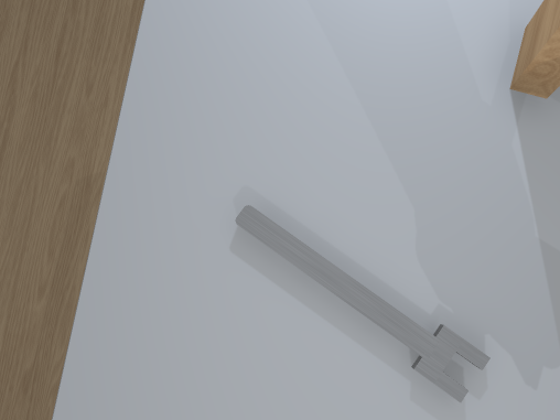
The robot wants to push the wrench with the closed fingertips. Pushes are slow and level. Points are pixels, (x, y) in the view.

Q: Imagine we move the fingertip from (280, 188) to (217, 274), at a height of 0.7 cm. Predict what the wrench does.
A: It slides, and turns counterclockwise by about 25° (seen from above).
